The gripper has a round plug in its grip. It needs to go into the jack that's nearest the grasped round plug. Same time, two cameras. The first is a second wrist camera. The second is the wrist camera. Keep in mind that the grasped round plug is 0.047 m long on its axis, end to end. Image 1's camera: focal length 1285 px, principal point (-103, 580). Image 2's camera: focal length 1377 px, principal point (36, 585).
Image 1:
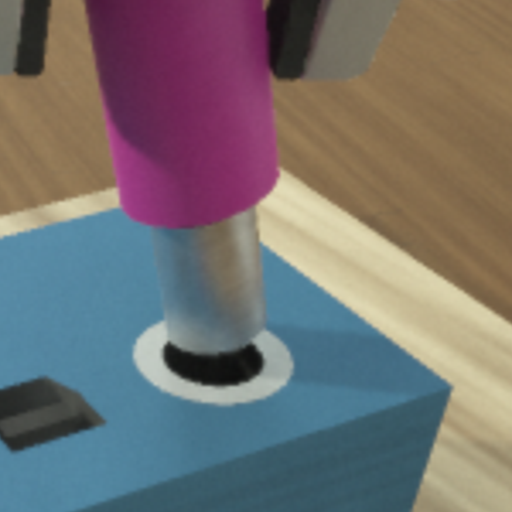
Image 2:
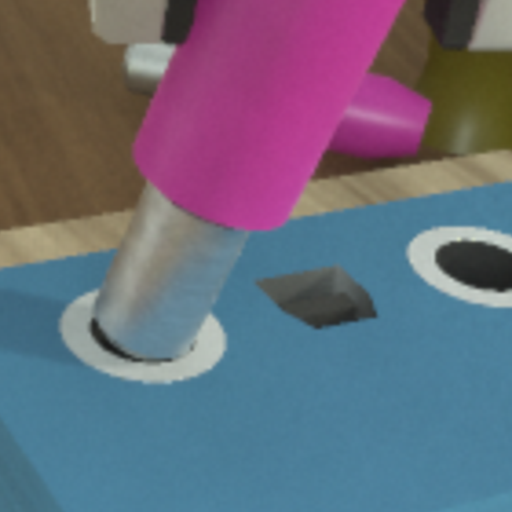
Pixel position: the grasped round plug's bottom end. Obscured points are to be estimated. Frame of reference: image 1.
(218, 336)
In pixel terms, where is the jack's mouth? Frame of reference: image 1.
(212, 357)
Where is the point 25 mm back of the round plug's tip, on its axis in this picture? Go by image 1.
(179, 45)
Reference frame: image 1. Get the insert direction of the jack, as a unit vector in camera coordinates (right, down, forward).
[0.02, 0.72, 0.69]
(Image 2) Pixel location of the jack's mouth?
(142, 332)
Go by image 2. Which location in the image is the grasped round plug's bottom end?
(137, 336)
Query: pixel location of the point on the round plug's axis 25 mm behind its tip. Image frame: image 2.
(282, 31)
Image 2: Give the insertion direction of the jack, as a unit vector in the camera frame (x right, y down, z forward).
[-0.08, 0.71, 0.70]
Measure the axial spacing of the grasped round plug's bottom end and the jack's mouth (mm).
1 mm
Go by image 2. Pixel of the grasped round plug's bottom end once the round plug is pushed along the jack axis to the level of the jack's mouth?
(135, 345)
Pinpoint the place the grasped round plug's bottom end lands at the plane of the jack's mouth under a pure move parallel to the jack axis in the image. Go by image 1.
(216, 344)
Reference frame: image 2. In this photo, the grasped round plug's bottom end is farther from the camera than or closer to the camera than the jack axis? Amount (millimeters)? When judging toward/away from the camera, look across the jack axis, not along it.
Closer, 2 mm
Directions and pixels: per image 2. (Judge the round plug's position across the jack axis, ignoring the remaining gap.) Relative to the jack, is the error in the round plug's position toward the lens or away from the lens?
Toward the lens
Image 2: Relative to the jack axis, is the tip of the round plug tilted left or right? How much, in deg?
Left, 14.5 deg
